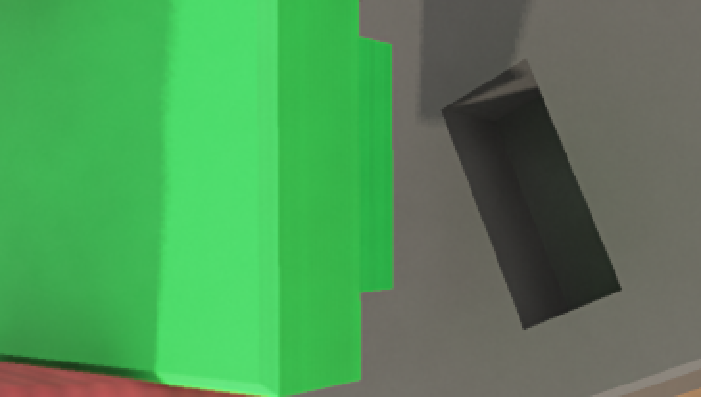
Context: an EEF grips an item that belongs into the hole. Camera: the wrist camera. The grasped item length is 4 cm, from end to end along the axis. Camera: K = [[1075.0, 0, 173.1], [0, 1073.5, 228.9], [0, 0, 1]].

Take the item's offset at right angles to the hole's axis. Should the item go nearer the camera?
Yes
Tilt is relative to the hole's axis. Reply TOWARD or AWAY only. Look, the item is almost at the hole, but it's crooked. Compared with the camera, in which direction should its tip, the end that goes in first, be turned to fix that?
TOWARD
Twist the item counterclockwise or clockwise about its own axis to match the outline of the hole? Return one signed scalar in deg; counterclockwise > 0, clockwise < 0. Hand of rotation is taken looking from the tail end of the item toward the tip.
24
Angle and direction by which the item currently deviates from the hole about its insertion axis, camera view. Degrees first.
24° clockwise
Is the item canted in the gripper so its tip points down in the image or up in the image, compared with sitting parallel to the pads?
up
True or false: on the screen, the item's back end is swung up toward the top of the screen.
False
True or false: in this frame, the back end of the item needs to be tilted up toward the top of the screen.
True
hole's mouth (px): x=525, y=193
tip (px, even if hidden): x=354, y=168
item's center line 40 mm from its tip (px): x=90, y=153
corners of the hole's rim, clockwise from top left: x=440, y=109, x=526, y=58, x=622, y=290, x=523, y=330
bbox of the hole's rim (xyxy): [440, 58, 622, 330]
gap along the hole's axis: 12.8 mm
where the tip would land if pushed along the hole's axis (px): x=422, y=177
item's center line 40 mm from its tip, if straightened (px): x=57, y=129
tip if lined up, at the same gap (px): x=459, y=185
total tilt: 7 degrees
